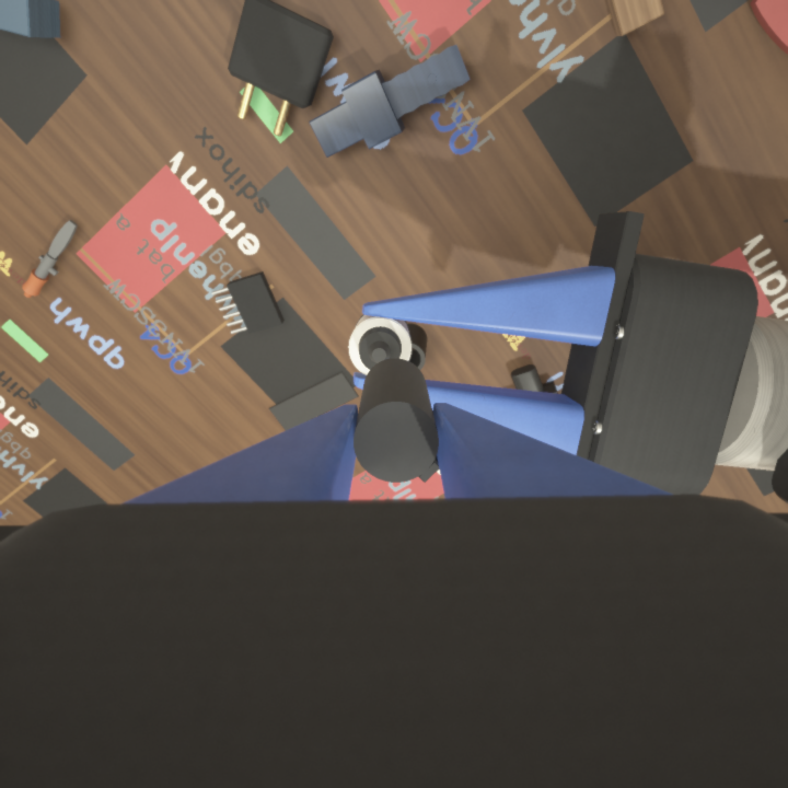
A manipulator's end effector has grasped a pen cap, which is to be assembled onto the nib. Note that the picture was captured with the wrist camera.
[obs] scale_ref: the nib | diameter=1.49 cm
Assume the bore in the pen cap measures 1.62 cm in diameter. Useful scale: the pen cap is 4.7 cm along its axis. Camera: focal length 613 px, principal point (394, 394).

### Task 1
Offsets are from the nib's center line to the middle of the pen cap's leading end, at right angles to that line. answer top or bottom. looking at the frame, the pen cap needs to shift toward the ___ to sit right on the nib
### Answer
top
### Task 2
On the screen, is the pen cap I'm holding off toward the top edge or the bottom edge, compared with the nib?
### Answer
bottom
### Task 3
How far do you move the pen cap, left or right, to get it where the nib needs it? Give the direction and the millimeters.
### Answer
5.0 mm left
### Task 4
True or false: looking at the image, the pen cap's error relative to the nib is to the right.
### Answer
True
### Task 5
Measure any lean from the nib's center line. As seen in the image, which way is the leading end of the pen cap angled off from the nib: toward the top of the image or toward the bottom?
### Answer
top
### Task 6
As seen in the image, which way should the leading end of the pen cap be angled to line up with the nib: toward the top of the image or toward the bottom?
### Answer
bottom
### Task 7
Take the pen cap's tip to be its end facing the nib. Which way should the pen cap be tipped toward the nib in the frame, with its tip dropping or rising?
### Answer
dropping
